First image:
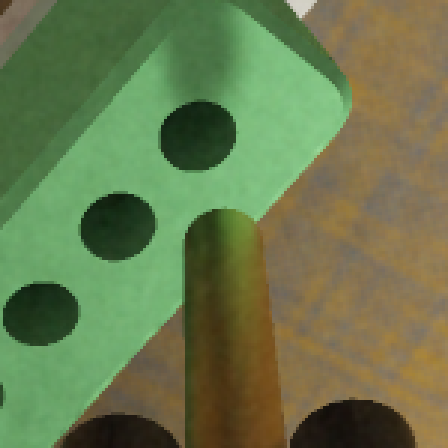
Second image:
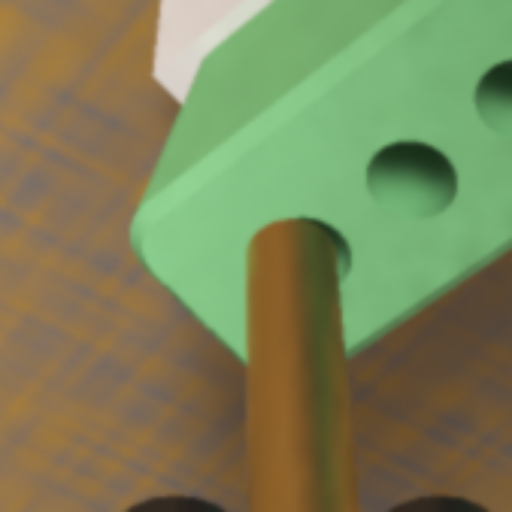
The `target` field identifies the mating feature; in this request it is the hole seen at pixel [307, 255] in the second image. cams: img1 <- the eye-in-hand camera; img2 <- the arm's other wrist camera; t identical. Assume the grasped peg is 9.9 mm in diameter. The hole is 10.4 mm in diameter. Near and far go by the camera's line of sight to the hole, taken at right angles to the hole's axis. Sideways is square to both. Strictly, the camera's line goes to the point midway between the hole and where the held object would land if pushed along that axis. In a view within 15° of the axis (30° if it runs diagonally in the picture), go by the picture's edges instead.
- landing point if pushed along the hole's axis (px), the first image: (203, 195)
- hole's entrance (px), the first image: (198, 136)
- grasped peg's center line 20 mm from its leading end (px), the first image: (228, 328)
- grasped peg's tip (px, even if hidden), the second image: (290, 252)
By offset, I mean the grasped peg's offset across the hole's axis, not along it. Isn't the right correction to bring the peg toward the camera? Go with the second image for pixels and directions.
No
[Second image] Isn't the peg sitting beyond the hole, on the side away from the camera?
No
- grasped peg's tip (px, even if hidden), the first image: (223, 239)
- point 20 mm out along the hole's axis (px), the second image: (279, 365)
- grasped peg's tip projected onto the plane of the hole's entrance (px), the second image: (307, 190)
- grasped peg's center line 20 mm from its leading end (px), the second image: (296, 376)
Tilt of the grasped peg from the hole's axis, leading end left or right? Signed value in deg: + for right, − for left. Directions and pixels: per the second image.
-11
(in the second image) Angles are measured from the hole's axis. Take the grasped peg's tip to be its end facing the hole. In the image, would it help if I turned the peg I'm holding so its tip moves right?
Yes
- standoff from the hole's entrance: 12.1 mm
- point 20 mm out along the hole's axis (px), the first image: (232, 207)
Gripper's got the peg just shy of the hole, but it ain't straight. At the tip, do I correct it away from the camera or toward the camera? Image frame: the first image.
Toward
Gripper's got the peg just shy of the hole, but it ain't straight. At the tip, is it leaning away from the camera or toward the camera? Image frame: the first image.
Away
